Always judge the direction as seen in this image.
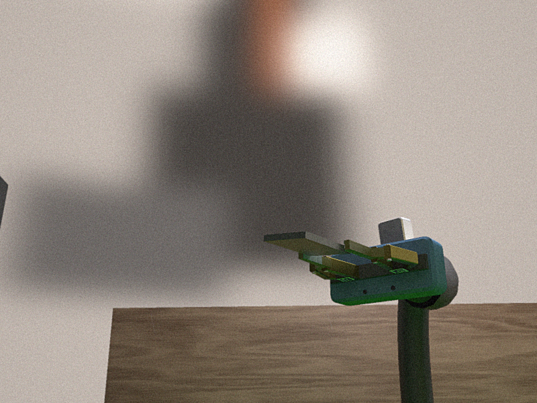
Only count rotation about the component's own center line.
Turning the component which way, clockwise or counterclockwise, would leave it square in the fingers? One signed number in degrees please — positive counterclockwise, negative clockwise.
7
